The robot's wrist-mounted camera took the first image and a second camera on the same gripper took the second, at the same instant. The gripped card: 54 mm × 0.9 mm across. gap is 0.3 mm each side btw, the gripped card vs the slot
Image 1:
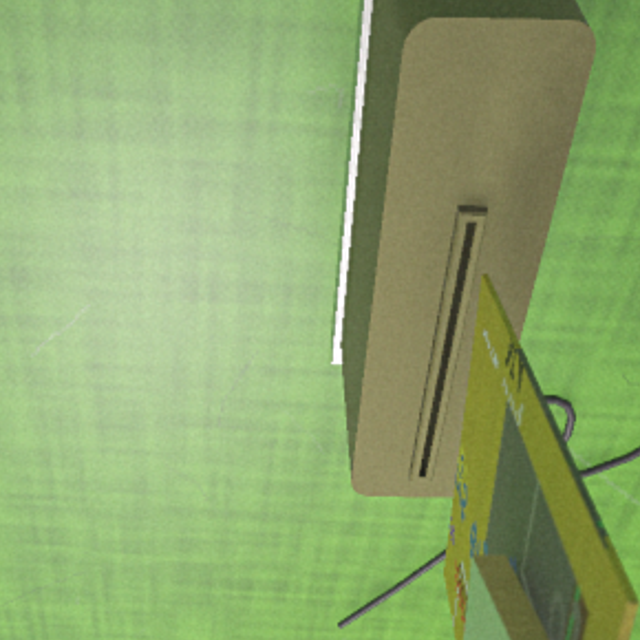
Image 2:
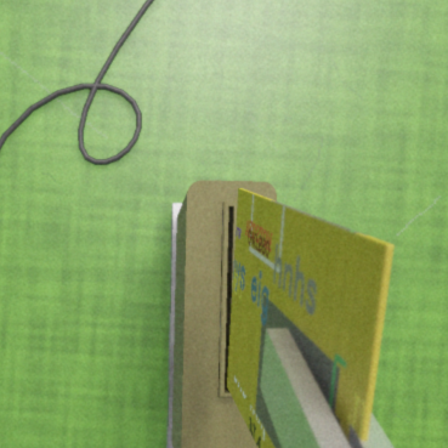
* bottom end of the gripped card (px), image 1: (463, 436)
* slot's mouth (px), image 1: (444, 365)
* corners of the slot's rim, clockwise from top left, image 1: (466, 227), (475, 228), (426, 473), (419, 473)
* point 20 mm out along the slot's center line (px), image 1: (459, 441)
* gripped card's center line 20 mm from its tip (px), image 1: (479, 494)
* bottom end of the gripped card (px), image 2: (233, 292)
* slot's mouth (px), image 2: (229, 299)
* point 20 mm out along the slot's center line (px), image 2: (240, 297)
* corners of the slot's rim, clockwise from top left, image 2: (228, 209), (233, 209), (229, 389), (224, 389)
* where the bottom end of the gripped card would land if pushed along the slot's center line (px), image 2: (224, 294)
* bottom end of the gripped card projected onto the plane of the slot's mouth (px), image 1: (450, 372)

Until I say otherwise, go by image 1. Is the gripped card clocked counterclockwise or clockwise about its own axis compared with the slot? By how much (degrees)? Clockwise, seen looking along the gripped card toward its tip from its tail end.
1° counterclockwise

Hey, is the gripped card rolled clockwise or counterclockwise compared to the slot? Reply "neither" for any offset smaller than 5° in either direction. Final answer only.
neither

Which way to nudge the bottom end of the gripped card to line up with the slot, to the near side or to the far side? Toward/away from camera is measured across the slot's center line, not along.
near side

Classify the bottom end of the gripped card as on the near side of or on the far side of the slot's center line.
far side

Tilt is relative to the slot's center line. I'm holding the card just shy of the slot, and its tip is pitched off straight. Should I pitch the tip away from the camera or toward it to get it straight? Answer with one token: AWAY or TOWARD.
TOWARD

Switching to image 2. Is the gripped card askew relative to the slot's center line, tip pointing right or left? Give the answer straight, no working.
left

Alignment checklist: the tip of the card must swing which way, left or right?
right
